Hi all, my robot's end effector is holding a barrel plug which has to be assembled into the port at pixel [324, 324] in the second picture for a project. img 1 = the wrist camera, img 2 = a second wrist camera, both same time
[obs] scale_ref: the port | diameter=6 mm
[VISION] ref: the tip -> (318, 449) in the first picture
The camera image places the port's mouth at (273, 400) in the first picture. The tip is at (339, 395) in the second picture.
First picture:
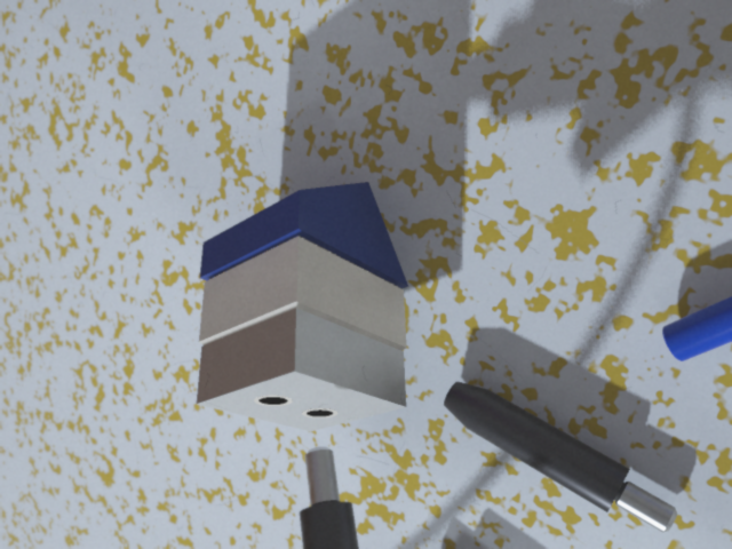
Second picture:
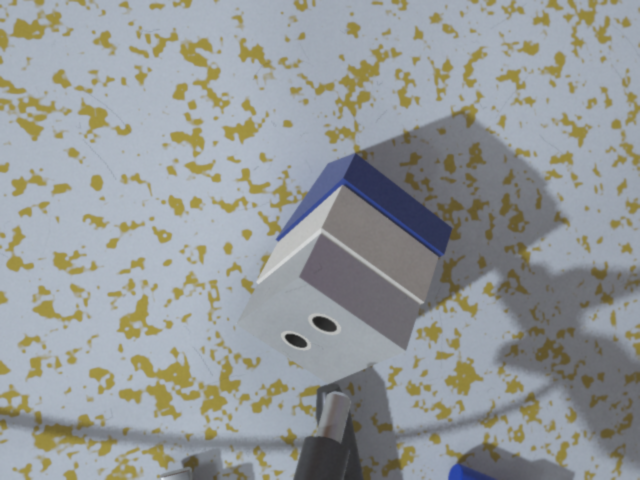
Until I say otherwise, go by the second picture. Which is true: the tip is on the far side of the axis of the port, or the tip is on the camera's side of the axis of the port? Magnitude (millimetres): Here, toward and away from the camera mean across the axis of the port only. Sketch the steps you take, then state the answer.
The second picture: tip at (339, 395), port at (324, 324)
The first picture: tip at (318, 449), port at (273, 400)
Let g be the gap along the axis, d the offset away from the second picture's camera, and s the offset to the right in the second picture
s ≈ 9.0 mm
In the second picture it looks 12.9 mm out along the axis: 0.87 g + 0.5 d - 0.02 s = 12.9
In the first picture it looks 8.9 mm across the axis (right is positive): 0.95 d + 0.33 s = 8.9
Solving: g = 11.4 mm, d = 6.2 mm
Answer: 6.2 mm to the far side
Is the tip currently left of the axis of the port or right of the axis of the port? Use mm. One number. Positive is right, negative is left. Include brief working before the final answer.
Tip at (339, 395), port at (324, 324)
Gap along the axis ≈ 11.4 mm
Pushed straight in, it lands at (356, 352)
Its miss has a component of 39.6 px right
Scale that way ≈ 4.4 px/mm
Offset = 39.6 / 4.4 = 9.0 mm
Answer: 9.0
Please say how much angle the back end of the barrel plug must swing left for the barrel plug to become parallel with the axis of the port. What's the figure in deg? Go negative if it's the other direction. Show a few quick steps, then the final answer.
Tip at (339, 395)
10 mm back along its center line: (328, 440)
If it were straight, that would be at (324, 437)
The difference has a component of 5.2 px right
At about 4.79 px/mm, that's 5.2 / 4.79 = 1.1 mm
Its back end leans asin(1.1 / 10) = 6° that way, so its tip points left
Answer: 6
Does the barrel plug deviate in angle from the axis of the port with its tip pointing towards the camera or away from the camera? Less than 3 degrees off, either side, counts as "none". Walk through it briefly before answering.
If it were straight, the barrel plug would be seen about 66° from end-on
It's seen about 72° from end-on
Its back end leans 72 - 66 = 6° away from the camera, so its tip points towards the camera
Answer: Towards
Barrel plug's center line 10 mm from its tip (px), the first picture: (325, 503)
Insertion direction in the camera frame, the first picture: [-0.03, -0.89, 0.45]
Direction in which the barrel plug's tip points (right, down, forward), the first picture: [-0.17, -0.85, 0.49]
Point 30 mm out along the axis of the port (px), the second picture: (271, 448)
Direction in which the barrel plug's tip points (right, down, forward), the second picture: [0.25, -0.81, 0.53]
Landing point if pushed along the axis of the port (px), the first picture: (319, 392)
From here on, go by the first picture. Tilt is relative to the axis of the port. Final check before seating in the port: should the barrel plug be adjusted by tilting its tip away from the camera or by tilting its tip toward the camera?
It should be adjusted by tilting its tip 4° toward the camera.
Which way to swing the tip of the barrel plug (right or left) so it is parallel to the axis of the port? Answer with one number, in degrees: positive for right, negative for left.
8
